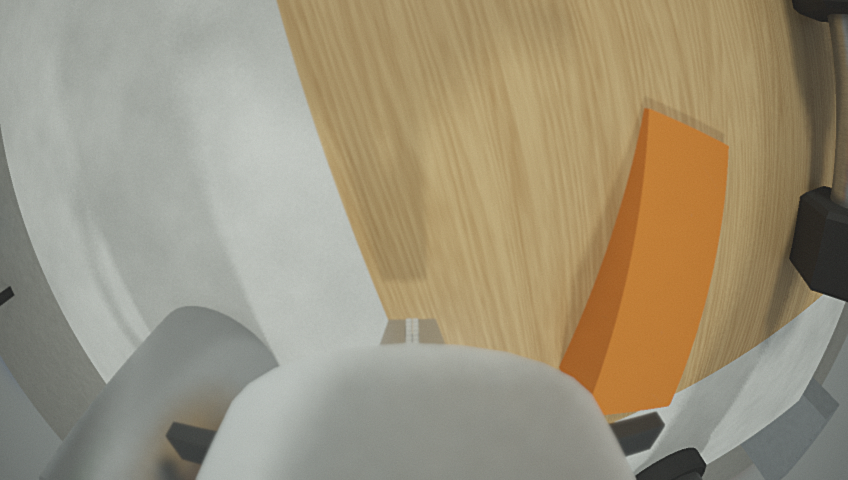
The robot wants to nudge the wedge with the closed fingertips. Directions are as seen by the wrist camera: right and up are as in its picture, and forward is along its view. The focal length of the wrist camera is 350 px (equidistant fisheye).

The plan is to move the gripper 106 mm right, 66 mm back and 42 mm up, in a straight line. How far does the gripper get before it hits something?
All the way
